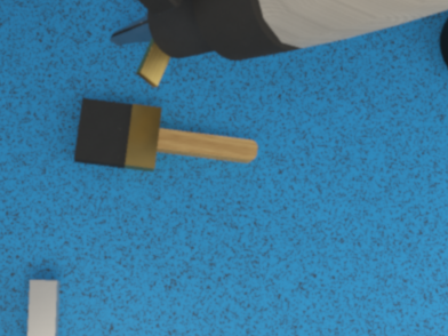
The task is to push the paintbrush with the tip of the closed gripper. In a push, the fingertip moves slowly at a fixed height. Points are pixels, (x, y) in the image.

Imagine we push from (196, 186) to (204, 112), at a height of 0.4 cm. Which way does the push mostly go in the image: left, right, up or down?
up

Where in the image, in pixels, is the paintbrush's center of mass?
(148, 138)

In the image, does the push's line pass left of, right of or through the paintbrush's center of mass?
Right of it

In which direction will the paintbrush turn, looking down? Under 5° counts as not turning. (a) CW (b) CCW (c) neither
b
